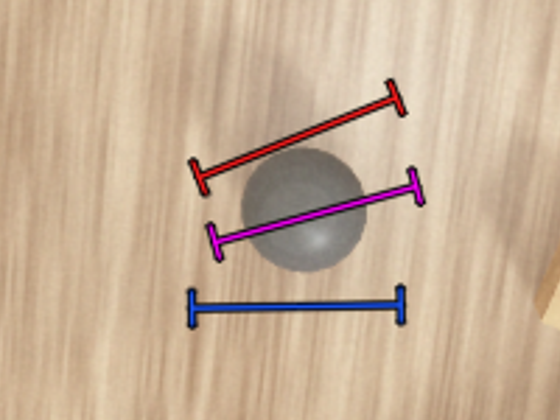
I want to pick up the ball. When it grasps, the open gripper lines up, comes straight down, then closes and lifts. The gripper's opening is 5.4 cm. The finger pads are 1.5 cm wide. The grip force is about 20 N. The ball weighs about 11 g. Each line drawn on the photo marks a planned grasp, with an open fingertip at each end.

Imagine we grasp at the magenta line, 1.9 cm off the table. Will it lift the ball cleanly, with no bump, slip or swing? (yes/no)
yes
